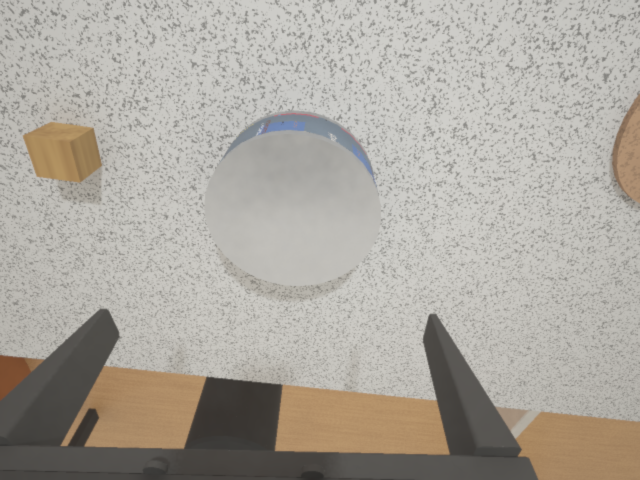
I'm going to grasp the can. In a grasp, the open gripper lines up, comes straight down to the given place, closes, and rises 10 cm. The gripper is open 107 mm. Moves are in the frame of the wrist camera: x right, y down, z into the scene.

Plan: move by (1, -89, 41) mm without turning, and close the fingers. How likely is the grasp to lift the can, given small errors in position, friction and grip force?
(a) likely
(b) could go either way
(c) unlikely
c

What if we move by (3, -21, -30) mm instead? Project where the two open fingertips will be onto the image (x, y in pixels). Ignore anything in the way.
(60, 266) and (471, 272)
